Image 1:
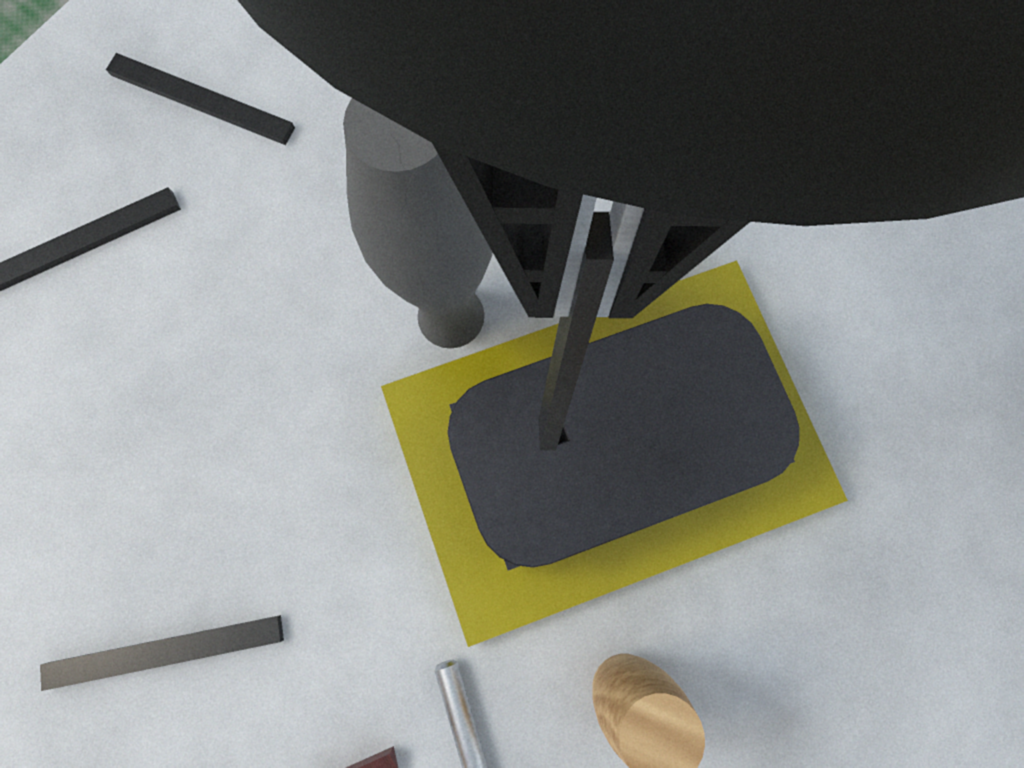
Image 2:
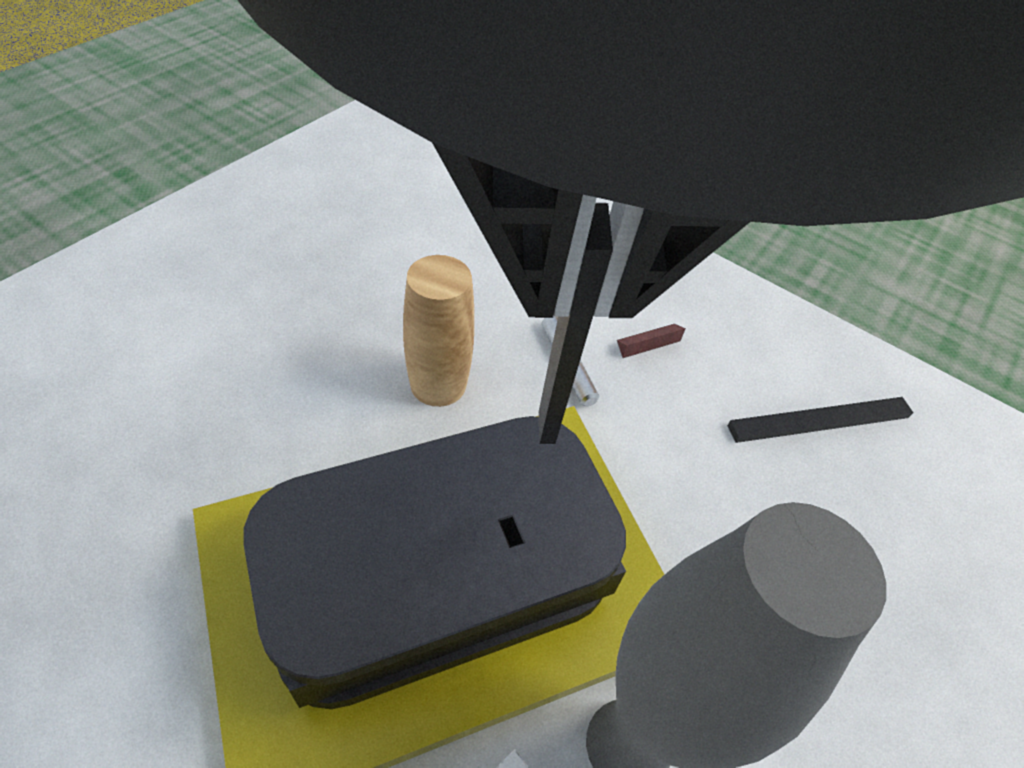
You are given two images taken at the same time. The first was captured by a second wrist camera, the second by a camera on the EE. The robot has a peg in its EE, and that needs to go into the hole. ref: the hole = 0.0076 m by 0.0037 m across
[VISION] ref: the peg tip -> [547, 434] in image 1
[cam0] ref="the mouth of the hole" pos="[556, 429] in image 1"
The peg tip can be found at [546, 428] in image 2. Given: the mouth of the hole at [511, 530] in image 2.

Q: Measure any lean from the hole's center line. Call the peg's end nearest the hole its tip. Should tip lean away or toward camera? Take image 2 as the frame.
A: toward

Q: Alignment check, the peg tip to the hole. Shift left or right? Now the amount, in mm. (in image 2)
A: Left, 3.1 mm

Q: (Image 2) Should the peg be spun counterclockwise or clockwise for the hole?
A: Counterclockwise

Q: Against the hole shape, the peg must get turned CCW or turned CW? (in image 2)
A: CCW

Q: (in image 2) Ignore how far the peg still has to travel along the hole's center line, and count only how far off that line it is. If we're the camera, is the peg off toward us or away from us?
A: away from us

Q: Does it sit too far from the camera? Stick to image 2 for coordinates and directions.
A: Yes.

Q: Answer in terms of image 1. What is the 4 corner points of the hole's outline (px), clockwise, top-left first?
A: [545, 418], [558, 413], [568, 440], [555, 444]

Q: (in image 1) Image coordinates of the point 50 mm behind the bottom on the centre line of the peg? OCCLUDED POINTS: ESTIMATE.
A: [577, 314]

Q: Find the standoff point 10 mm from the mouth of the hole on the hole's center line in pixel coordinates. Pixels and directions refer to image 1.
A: [559, 423]

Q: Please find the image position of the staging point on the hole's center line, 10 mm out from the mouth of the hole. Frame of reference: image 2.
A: [515, 512]

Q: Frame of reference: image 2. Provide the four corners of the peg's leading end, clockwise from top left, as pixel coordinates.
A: [538, 412], [554, 412], [555, 444], [539, 444]

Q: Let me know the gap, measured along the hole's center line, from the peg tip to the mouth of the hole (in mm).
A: 36.3 mm

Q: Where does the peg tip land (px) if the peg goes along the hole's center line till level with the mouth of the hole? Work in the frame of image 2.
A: [528, 508]

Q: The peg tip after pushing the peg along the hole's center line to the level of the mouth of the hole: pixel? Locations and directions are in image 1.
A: [540, 453]

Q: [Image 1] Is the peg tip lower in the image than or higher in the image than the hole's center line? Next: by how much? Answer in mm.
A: Lower, 6.5 mm

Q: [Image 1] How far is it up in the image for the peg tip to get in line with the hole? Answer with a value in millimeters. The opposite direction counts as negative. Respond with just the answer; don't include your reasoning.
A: 6.5
